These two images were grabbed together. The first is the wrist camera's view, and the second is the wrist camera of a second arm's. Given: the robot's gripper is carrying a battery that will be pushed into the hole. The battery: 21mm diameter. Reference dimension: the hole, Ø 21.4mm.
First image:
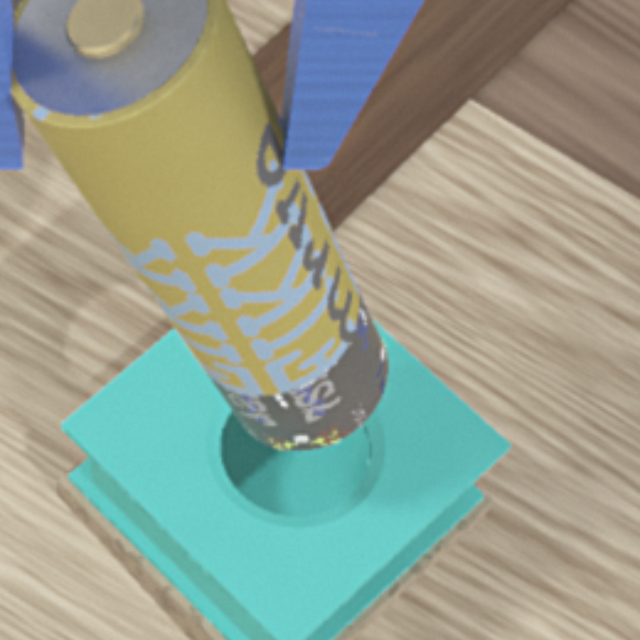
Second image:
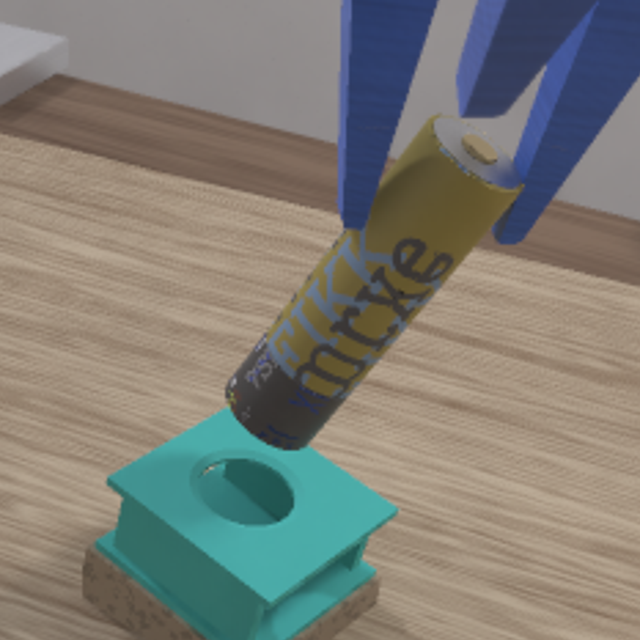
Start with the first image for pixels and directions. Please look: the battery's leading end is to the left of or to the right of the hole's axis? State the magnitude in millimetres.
0.0 mm

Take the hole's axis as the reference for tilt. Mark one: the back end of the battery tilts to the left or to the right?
left

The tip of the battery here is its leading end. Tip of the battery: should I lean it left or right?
Left.
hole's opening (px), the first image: (295, 443)
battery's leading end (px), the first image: (308, 377)
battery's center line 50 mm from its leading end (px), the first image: (180, 154)
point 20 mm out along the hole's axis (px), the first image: (308, 381)
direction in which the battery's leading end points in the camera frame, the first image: [0.35, 0.36, 0.87]
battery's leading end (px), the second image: (267, 413)
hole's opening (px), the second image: (247, 487)
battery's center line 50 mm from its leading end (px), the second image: (410, 235)
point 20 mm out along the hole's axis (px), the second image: (266, 417)
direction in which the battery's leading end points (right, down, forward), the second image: [-0.48, 0.64, 0.60]
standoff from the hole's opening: 21.1 mm
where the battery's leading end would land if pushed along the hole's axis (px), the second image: (247, 487)
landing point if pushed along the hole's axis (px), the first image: (295, 443)
